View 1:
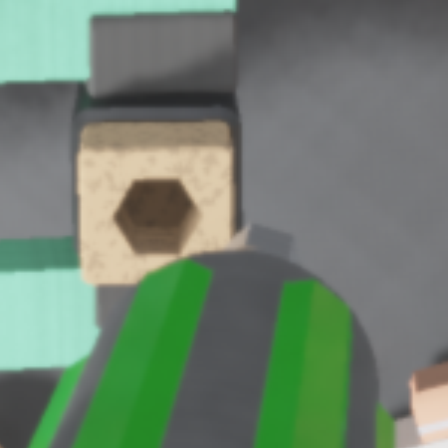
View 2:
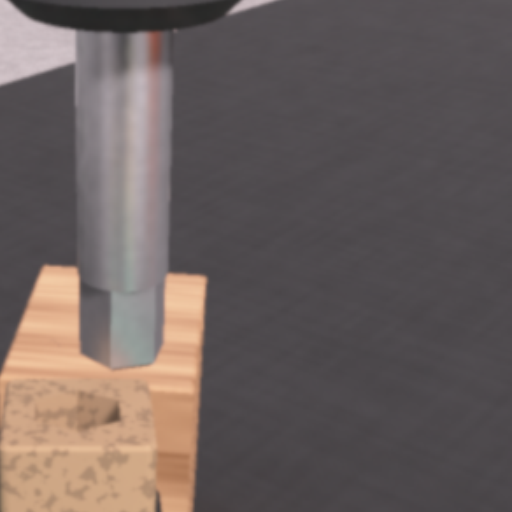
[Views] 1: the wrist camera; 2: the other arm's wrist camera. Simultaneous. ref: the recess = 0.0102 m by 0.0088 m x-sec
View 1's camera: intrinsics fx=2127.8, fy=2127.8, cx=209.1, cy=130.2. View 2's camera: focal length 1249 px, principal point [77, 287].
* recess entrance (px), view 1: [157, 216]
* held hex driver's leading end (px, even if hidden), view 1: [261, 262]
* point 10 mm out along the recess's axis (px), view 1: [157, 241]
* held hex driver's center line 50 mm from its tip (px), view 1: [226, 420]
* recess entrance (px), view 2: [77, 410]
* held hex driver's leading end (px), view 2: [121, 352]
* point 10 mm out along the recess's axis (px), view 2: [77, 320]
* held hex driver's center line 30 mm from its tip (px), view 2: [123, 93]
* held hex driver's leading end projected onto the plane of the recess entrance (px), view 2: [121, 366]
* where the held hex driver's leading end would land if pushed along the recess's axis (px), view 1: [260, 258]

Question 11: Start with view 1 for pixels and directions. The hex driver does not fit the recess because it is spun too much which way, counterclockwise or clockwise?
clockwise

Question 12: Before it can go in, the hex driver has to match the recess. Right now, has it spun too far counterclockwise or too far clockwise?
clockwise

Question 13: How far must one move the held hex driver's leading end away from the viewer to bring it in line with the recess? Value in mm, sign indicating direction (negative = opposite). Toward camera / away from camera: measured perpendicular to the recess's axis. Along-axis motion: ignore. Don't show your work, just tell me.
-5.9

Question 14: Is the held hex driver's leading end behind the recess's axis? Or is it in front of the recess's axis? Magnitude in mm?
behind, 5.9 mm

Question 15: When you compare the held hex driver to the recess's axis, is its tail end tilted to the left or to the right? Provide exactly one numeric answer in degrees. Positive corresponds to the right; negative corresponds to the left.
-6.3

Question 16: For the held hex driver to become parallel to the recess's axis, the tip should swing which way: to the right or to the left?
left

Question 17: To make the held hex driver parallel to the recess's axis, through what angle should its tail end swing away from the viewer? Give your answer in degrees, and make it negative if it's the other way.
1.0

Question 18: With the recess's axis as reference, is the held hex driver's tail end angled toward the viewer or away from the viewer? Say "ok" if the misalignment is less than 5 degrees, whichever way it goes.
ok

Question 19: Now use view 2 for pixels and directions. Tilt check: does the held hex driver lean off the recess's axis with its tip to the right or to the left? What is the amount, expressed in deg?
right, 0.4 degrees
